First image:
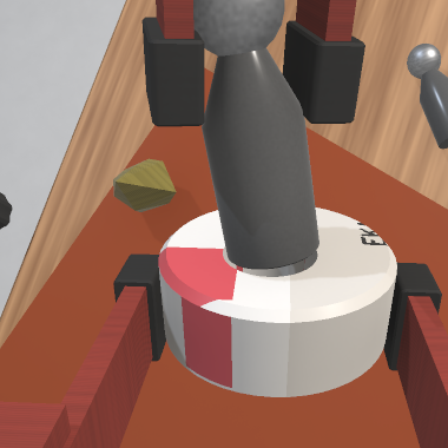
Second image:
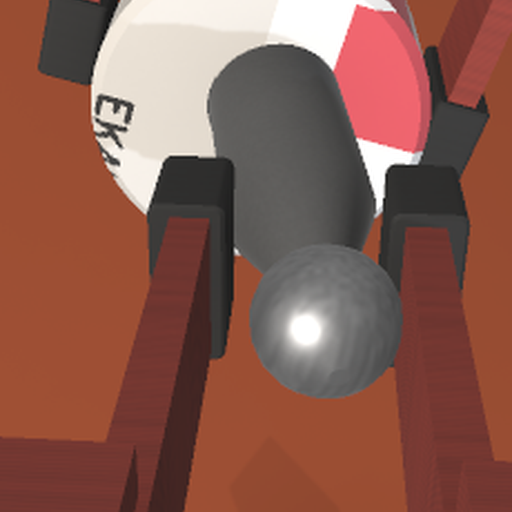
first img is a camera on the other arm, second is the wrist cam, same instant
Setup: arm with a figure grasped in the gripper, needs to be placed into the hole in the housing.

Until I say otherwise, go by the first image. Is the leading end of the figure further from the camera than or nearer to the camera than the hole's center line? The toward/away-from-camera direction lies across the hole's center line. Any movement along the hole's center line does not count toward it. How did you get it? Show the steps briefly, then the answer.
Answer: The first image: leading end at x=273, y=249, hole at x=270, y=252
The second image: leading end at x=274, y=100, hole at x=274, y=109
Let g be the gap along the axis, d the offset away from the first image's camera, and s the offset to the right in the first image
s ≈ 0.7 mm
In the first image it looks 0.6 mm out along the axis: 0.88 g + 0.48 d = 0.6
In the second image it looks -1.3 mm out along the axis: 0.43 g + 0.87 d - 0.21 s = -1.3
Solving: g = 1.9 mm, d = -2.3 mm
So: nearer

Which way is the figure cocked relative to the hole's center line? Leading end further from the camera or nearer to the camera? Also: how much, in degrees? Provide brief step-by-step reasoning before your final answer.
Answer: If it were straight, the figure would be seen about 62° from end-on
It's seen about 67° from end-on
Its tail end leans 67 - 62 = 5° further from the camera, so its leading end points nearer to the camera
So: nearer, 5°

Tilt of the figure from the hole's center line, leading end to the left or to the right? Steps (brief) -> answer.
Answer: Leading end at x=273, y=249
30 mm back along its center line: x=251, y=113
If it were straight, that would be at x=277, y=114
The difference has a component of 26.1 px to the left
At about 5.06 px/mm, that's 26.1 / 5.06 = 5.2 mm
Its tail end leans asin(5.2 / 30) = 10° that way, so its leading end points to the right
So: right

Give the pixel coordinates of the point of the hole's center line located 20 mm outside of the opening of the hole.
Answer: x=272, y=168

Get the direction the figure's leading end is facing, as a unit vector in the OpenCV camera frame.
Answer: [0.16, 0.88, 0.44]

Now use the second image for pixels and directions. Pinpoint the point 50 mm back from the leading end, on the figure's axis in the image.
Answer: x=326, y=323

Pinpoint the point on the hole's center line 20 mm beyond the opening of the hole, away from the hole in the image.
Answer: x=272, y=169

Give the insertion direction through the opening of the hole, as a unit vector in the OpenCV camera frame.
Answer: [0.02, -0.53, 0.85]

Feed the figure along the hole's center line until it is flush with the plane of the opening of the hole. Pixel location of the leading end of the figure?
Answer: x=274, y=95

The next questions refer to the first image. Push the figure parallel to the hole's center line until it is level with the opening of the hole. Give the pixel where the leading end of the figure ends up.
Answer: x=273, y=257
